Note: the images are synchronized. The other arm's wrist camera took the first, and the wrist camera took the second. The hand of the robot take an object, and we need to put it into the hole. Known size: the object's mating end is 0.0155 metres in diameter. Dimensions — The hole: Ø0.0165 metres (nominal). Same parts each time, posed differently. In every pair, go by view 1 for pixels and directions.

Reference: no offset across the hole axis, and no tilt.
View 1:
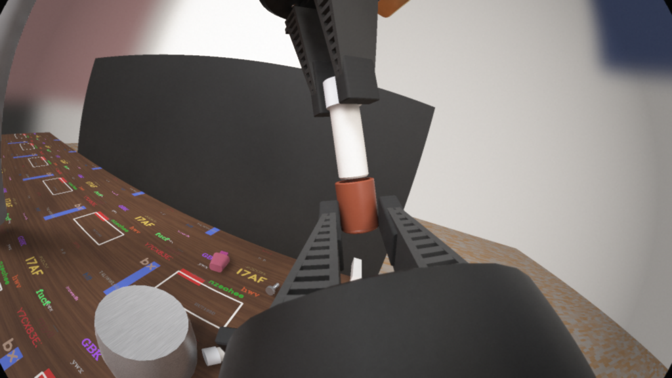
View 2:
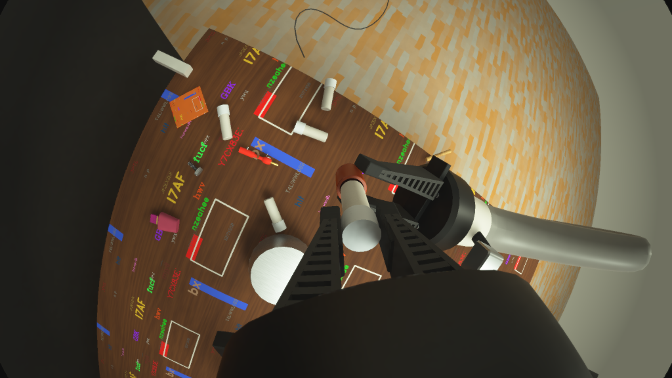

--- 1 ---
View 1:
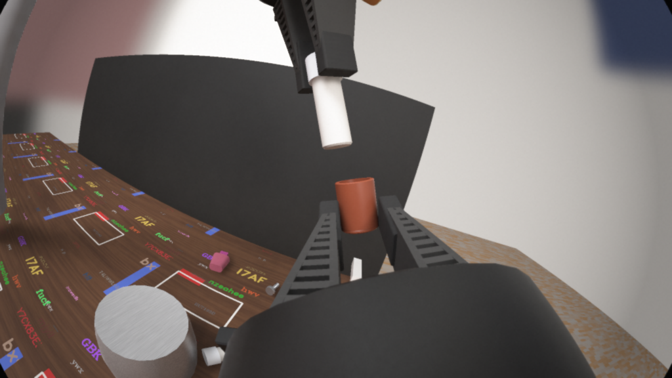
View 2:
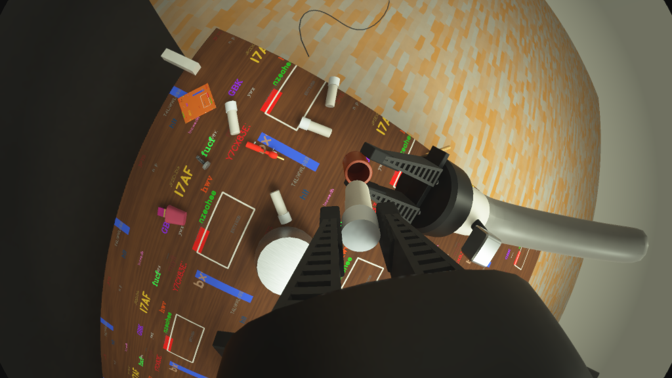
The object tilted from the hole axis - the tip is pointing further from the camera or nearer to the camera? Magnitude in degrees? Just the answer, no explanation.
nearer, 4°
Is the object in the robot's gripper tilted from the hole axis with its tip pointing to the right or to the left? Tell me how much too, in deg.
right, 2°
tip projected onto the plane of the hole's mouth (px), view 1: (342, 181)
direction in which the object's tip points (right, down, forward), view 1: [0.17, 0.98, 0.06]

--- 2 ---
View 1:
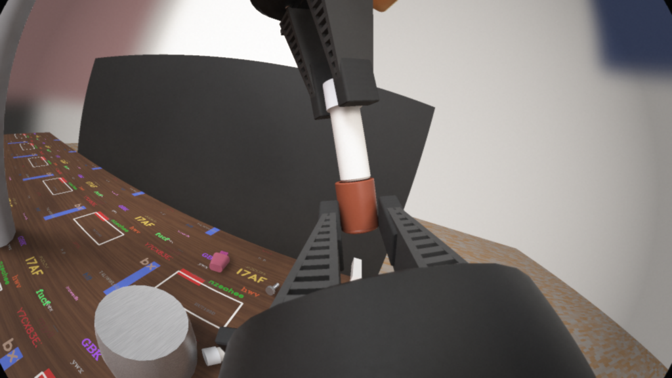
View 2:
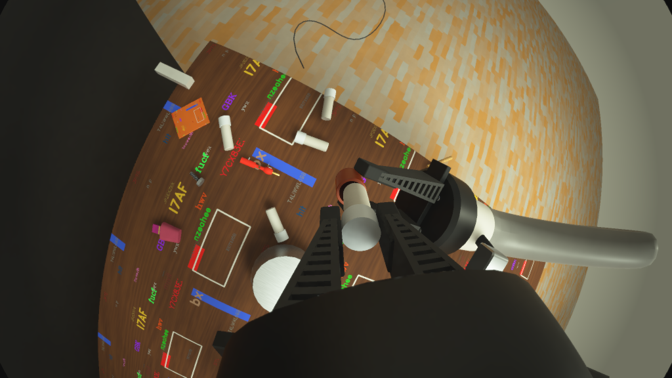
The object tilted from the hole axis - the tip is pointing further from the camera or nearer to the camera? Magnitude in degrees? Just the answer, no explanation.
nearer, 2°
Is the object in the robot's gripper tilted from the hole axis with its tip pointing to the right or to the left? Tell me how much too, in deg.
right, 1°
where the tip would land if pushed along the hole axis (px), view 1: (355, 180)
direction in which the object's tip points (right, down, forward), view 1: [0.15, 0.98, 0.08]

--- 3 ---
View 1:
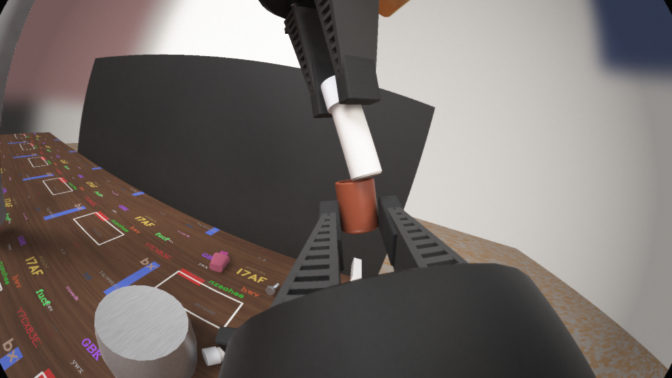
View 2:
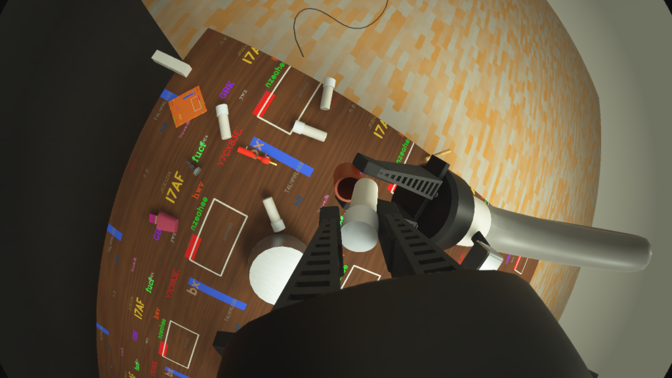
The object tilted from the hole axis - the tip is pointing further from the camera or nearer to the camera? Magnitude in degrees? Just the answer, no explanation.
nearer, 9°
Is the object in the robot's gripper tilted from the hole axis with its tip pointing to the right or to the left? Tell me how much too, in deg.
right, 9°
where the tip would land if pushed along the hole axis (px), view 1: (367, 180)
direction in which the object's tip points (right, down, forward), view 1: [0.27, 0.96, -0.05]

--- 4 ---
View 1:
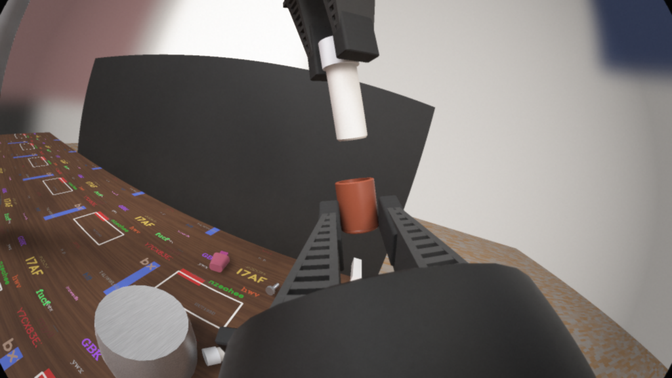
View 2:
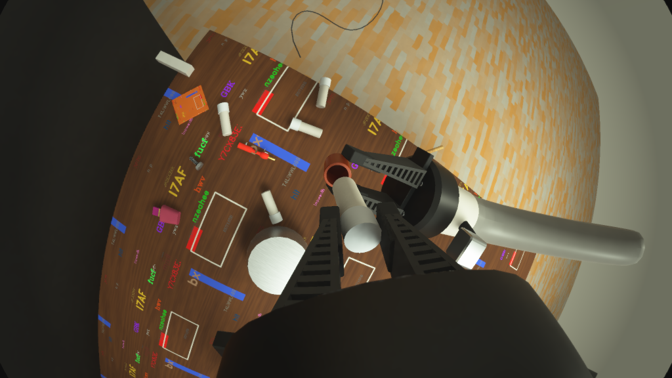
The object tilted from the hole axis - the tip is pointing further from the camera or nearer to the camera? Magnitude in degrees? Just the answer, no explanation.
further, 9°
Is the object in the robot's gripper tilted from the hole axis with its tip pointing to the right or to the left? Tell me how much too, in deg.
right, 1°
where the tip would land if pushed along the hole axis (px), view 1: (357, 180)
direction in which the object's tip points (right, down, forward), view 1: [0.15, 0.95, 0.26]

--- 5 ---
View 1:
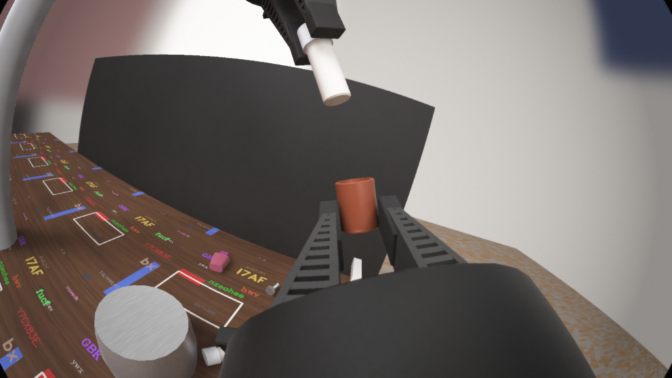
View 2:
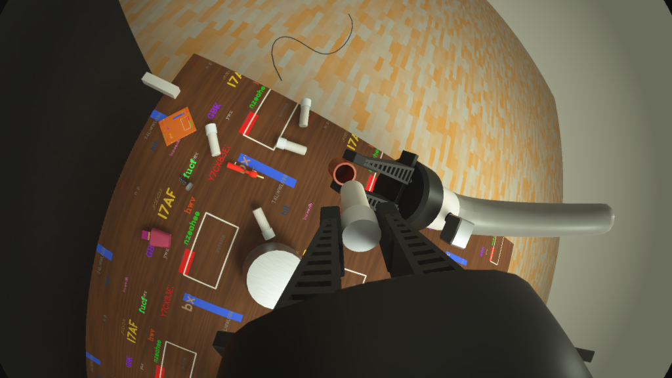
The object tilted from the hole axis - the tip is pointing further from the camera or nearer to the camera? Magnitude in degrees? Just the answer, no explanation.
nearer, 5°
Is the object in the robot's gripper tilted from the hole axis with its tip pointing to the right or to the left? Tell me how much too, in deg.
right, 10°
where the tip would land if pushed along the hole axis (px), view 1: (348, 180)
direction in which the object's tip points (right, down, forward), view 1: [0.30, 0.95, 0.02]
